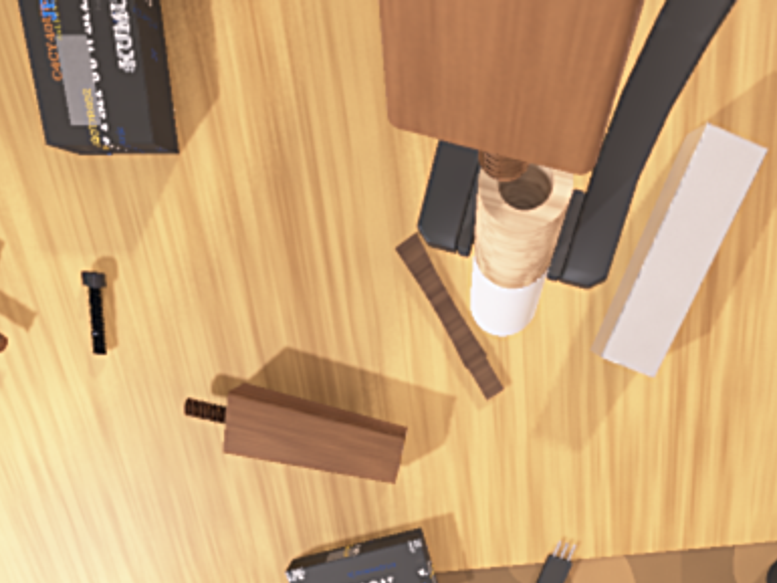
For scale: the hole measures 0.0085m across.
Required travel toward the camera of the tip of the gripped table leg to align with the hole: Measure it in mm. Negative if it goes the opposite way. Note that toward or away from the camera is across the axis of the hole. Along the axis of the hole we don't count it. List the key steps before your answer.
Tip at [505, 156], hole at [525, 182]
Gap along the axis ≈ 2.7 mm
Pushed straight in, it lands at [503, 167]
Its miss has a component of 12.0 px away from the camera
Scale that way ≈ 6.79 px/mm
Offset = 12.0 / 6.79 = 1.8 mm
Answer: 1.8

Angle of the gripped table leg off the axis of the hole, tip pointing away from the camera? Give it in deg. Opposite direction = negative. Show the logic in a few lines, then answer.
If it were straight, the gripped table leg would be seen about 31° from end-on
It's seen about 33° from end-on
Its tail end leans 33 - 31 = 2° away from the camera, so its tip points toward the camera
Answer: -2

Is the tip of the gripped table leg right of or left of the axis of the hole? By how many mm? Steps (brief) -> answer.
Tip at [505, 156], hole at [525, 182]
Gap along the axis ≈ 2.7 mm
Pushed straight in, it lands at [503, 167]
Its miss has a component of 24.0 px left
Scale that way ≈ 6.61 px/mm
Offset = 24.0 / 6.61 = 3.6 mm
Answer: left, 3.6 mm

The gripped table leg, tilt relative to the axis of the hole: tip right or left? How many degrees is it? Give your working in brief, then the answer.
Tip at [505, 156]
20 mm back along its center line: [517, 47]
If it were straight, that would be at [517, 52]
The difference has a component of 1.0 px left
At about 8.45 px/mm, that's 1.0 / 8.45 = 0.1 mm
Its tail end leans asin(0.1 / 20) = 0° that way
Answer: 0°

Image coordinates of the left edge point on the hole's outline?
[497, 178]

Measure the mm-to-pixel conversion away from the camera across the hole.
6.8

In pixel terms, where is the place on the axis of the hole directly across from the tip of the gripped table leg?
[527, 171]
